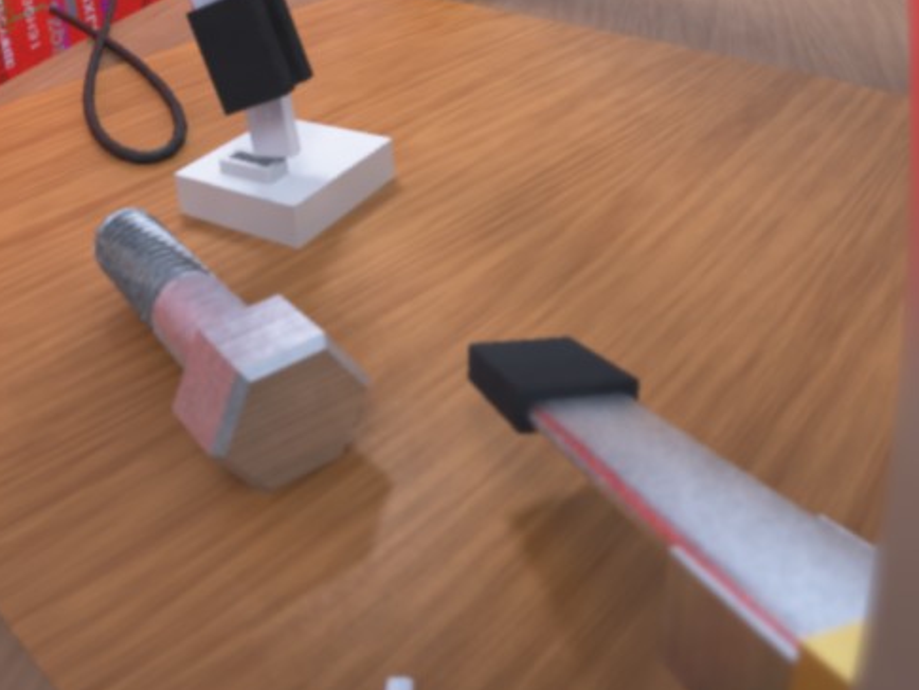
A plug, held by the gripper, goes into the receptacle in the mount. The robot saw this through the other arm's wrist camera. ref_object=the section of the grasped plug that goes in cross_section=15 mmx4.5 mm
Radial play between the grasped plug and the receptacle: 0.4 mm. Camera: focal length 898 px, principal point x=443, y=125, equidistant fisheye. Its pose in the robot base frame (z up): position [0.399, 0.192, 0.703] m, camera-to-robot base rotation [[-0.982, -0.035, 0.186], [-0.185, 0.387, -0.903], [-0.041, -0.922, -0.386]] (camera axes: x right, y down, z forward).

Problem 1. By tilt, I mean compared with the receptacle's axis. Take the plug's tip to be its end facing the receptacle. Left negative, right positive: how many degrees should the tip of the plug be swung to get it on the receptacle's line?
-5°
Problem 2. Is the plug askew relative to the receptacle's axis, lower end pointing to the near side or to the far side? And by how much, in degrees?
9° to the near side
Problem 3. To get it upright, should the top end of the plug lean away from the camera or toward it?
toward
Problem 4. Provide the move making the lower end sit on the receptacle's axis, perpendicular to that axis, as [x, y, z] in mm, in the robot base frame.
[8.4, 0.3, 0.0]
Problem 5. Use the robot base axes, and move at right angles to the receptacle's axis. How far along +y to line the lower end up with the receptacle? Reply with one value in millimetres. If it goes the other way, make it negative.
0
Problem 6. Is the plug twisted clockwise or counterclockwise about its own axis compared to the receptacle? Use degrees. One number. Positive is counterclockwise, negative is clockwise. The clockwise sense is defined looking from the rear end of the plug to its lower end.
0
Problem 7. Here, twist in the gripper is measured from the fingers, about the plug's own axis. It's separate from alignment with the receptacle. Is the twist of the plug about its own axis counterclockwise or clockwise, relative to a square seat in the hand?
clockwise
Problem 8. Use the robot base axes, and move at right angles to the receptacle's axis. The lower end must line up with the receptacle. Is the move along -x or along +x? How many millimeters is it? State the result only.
8 mm +x
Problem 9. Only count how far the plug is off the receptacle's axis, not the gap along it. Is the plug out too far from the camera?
No
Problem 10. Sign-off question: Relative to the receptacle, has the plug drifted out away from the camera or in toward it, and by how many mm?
In toward the camera, 3 mm
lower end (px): x=278, y=154
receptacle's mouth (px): x=252, y=158
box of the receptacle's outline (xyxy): [227, 150, 277, 166]
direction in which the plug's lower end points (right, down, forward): [0.16, 0.96, 0.25]
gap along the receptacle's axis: 1 mm
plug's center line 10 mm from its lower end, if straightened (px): x=274, y=123
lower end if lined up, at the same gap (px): x=251, y=154
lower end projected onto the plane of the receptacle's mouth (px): x=278, y=159
